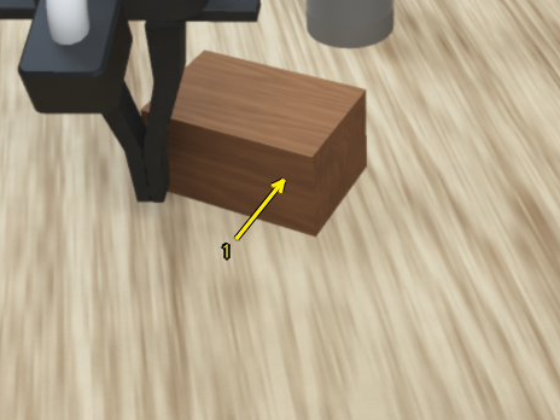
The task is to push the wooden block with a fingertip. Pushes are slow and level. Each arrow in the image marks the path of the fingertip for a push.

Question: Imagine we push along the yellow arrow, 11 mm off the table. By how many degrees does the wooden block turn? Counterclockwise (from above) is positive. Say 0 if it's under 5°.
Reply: 23

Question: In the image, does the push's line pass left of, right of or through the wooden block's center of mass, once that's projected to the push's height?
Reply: Right of it

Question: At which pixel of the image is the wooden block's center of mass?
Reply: (257, 139)

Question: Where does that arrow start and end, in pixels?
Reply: From (236, 238) to (282, 181)
